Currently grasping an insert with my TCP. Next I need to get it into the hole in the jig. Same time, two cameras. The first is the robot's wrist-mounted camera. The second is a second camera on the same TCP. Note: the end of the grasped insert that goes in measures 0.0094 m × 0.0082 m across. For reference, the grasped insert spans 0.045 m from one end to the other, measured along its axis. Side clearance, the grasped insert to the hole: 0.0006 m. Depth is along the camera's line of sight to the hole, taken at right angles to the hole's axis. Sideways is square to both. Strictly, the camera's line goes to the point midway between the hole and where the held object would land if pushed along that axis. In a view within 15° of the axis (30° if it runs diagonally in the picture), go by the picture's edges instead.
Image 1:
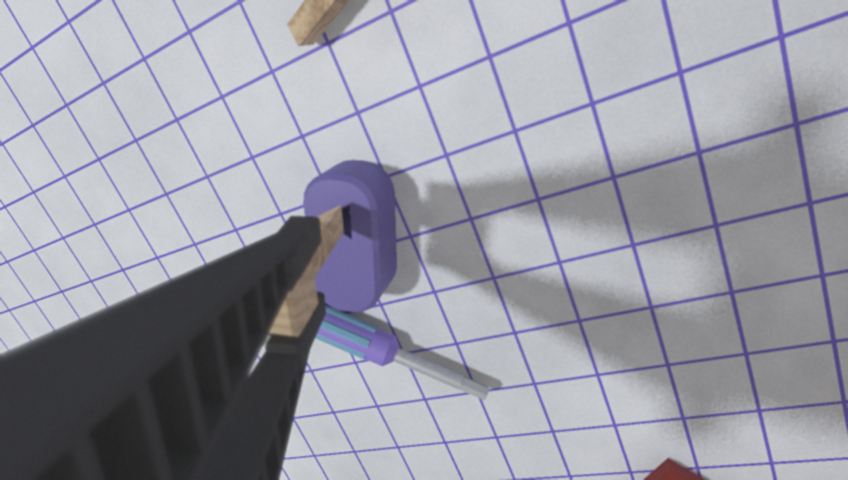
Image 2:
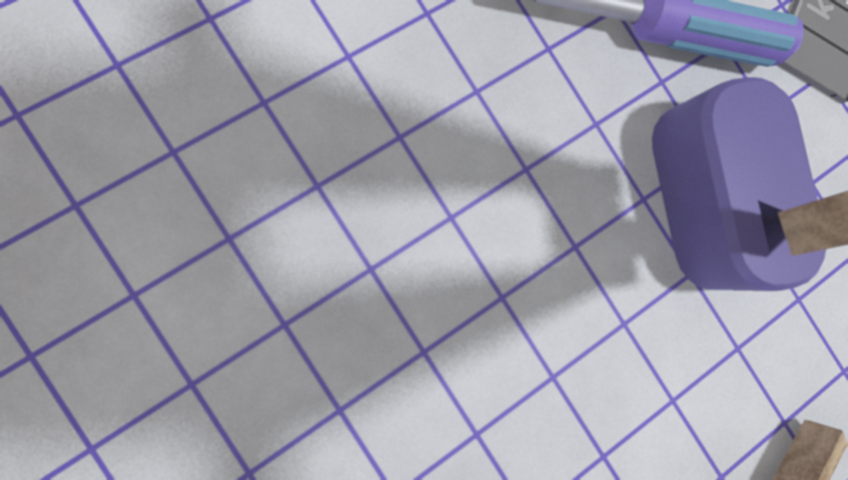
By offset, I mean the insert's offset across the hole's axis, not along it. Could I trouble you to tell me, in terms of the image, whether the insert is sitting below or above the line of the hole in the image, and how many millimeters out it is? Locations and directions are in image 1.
Above, 2.2 mm

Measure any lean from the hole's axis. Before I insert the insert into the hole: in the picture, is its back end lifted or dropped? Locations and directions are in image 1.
Dropped

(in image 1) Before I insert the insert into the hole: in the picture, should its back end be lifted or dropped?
Lifted

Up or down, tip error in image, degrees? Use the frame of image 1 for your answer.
Up 9°
